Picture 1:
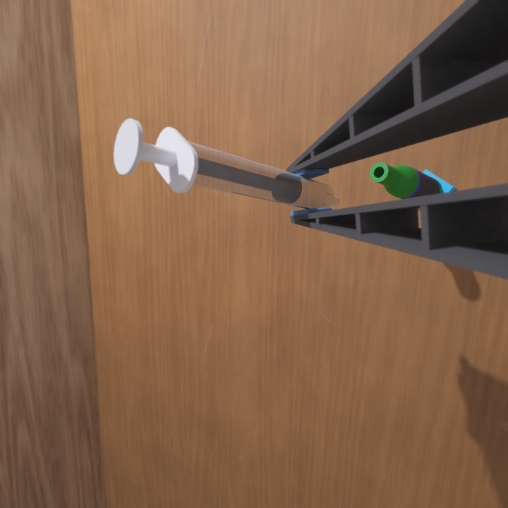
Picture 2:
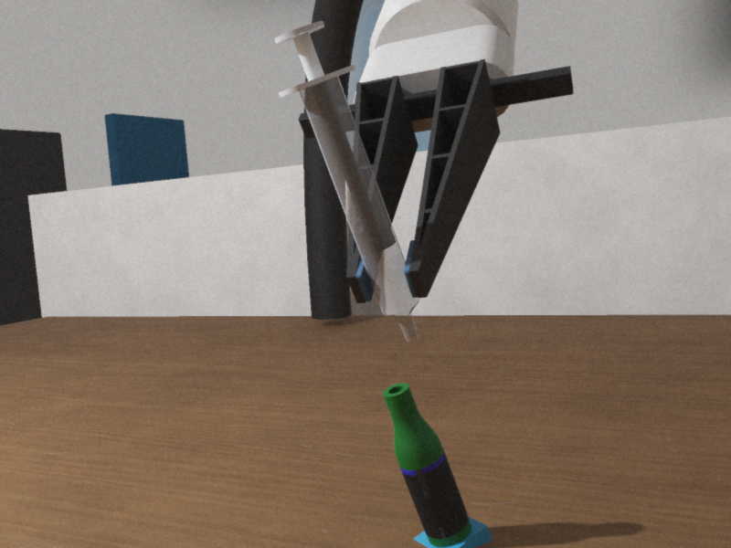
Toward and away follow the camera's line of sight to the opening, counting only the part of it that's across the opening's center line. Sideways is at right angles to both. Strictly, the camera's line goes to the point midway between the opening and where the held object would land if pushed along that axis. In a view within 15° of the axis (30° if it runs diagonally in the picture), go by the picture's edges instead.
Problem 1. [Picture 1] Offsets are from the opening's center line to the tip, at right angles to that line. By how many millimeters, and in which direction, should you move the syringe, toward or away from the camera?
2.7 mm toward the camera
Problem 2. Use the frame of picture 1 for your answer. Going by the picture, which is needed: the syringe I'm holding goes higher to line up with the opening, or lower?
higher
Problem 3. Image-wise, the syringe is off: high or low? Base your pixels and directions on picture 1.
Low
